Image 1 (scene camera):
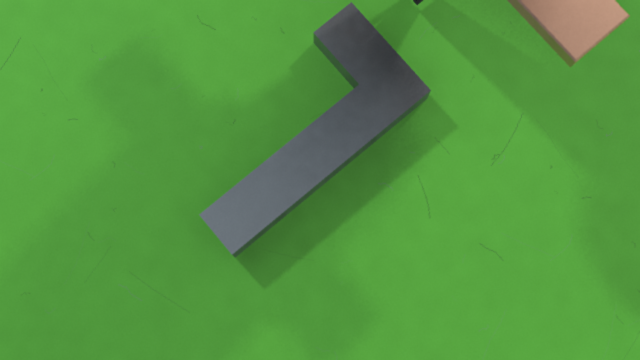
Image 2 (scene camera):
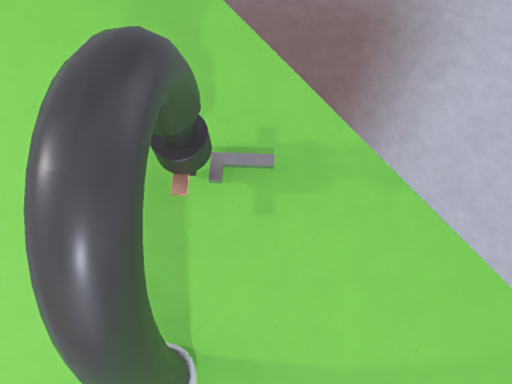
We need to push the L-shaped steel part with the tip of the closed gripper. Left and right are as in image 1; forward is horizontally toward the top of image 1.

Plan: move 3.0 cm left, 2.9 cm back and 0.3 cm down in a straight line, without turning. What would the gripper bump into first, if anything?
The L-shaped steel part
